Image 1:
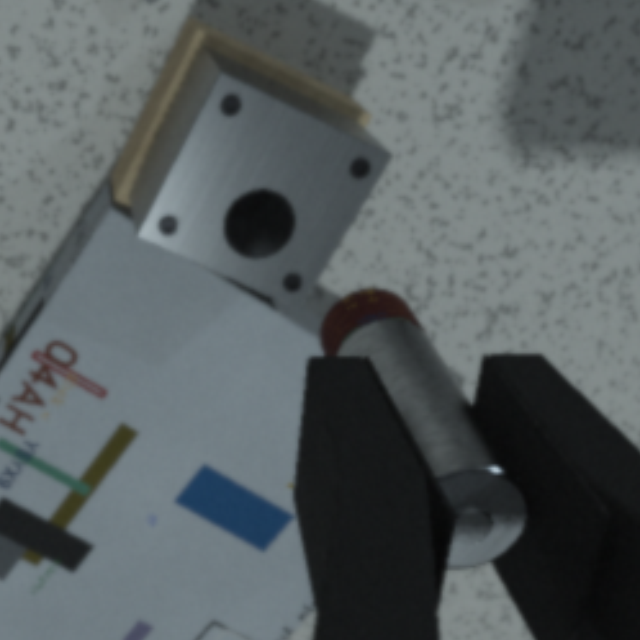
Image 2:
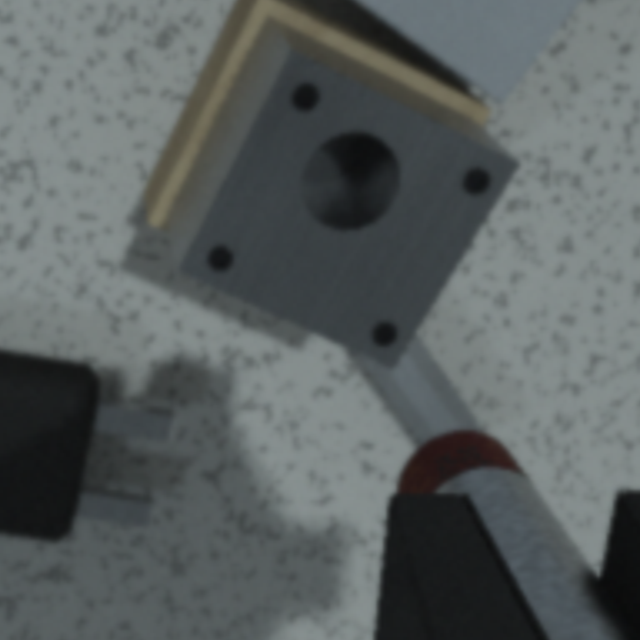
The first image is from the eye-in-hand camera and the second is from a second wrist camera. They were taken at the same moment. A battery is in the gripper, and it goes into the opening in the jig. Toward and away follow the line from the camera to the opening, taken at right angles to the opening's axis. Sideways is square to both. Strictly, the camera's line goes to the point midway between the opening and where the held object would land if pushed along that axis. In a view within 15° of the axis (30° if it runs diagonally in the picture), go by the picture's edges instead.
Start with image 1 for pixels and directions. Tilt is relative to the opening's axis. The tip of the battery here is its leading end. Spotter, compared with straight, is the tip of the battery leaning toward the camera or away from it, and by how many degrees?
Toward the camera, 2°
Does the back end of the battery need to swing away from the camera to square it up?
No
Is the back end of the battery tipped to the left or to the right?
left
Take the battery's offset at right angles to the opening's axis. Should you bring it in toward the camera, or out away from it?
Out away from it
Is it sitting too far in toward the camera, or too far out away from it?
Too far in toward the camera
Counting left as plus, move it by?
7 mm
